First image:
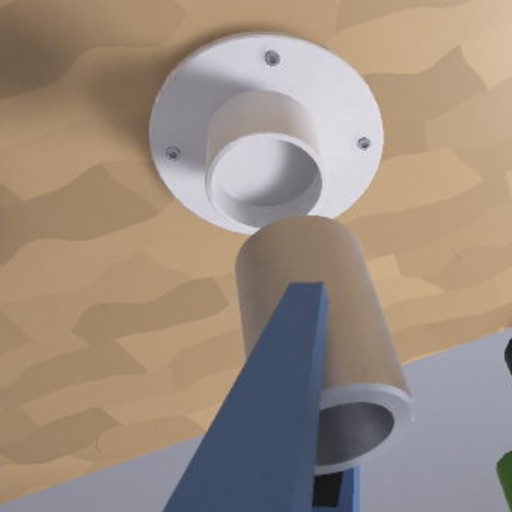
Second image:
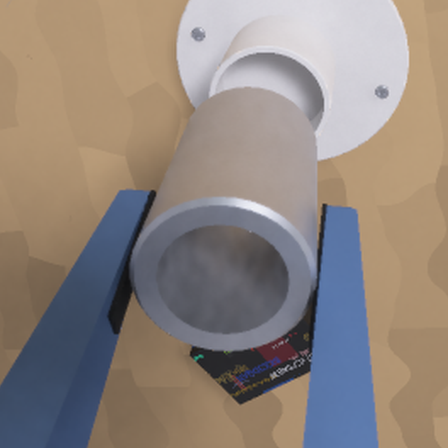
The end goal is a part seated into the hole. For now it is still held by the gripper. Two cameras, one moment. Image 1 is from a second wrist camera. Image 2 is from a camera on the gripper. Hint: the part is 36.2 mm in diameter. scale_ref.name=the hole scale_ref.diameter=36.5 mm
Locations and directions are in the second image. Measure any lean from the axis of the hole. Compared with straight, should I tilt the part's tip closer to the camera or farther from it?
Closer to the camera.
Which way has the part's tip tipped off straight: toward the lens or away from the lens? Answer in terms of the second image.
Away from the lens, by 4.4°.
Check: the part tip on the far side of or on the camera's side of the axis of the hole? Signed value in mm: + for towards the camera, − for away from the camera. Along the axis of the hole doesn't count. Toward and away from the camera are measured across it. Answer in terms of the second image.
7.0
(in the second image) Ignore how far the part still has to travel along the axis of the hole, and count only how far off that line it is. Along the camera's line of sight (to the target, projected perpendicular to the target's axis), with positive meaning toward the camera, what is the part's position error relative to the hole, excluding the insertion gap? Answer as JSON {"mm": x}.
{"mm": 7.0}
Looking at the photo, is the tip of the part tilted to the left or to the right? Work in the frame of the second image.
To the left.
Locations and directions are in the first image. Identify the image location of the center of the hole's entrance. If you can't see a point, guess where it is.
x=268, y=185
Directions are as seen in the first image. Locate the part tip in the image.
x=299, y=263
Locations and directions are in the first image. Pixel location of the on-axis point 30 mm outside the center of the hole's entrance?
x=272, y=241
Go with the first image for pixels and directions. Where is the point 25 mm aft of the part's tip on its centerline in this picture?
x=315, y=330
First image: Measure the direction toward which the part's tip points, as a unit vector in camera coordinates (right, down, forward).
[-0.28, -0.67, 0.69]
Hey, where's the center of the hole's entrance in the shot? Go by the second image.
x=269, y=103
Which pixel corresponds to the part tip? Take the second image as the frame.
x=250, y=149
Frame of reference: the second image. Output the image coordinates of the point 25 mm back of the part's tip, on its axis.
x=240, y=197
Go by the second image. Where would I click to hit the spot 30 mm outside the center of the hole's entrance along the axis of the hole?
x=254, y=149
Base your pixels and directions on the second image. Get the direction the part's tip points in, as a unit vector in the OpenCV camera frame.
[-0.01, -0.36, 0.93]
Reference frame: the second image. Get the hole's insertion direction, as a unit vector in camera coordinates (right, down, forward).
[0.07, -0.41, 0.91]
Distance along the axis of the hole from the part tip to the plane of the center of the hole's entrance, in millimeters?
41.7 mm
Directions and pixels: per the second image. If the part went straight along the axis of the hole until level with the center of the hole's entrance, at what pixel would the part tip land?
x=271, y=84
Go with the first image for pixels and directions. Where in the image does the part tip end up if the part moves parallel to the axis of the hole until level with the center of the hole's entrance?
x=289, y=183
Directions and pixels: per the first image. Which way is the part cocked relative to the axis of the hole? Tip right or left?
left
